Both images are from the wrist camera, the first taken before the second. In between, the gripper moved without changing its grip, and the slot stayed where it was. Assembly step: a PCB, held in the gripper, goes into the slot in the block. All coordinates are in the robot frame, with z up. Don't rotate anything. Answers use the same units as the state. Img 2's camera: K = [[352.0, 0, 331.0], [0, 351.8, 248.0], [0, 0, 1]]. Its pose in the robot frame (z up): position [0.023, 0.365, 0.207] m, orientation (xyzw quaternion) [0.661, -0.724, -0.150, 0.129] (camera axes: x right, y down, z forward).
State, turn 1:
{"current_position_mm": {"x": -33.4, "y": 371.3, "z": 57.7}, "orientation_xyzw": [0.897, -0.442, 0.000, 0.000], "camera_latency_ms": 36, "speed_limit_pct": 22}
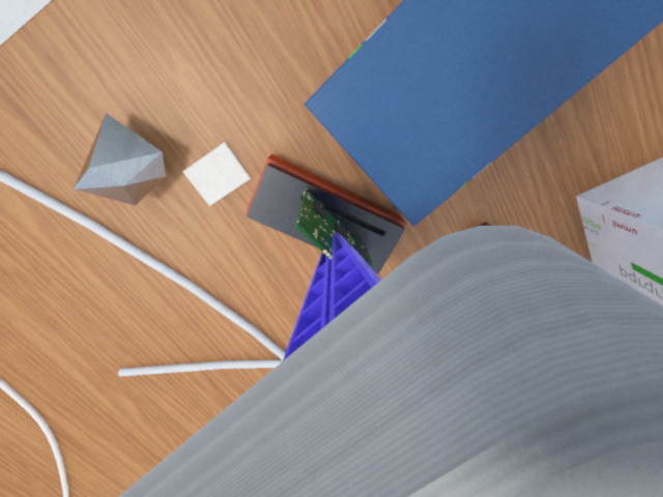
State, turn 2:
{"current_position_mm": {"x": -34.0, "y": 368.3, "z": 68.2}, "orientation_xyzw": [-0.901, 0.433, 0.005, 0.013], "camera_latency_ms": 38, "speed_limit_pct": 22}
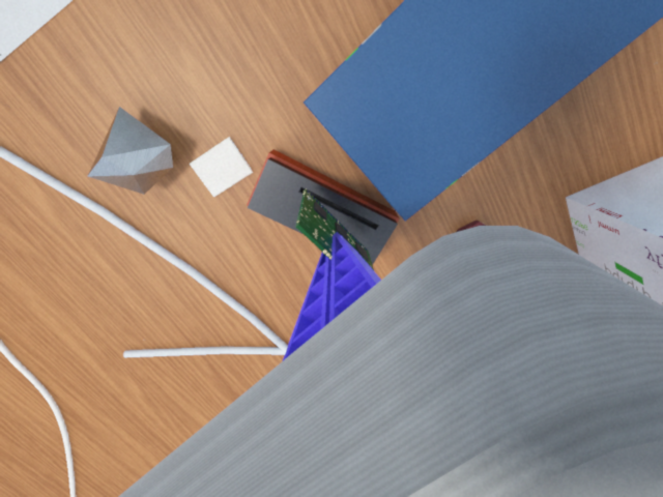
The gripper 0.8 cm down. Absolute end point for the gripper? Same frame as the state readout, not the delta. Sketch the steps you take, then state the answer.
Now at {"x": -34.0, "y": 368.3, "z": 68.2}
Move by {"x": 0.0, "y": 0.0, "z": -8.0}
x: -34.0 + 0.0 = -34.0
y: 368.3 + 0.0 = 368.3
z: 68.2 - 8.0 = 60.2
=> {"x": -34.0, "y": 368.3, "z": 60.2}
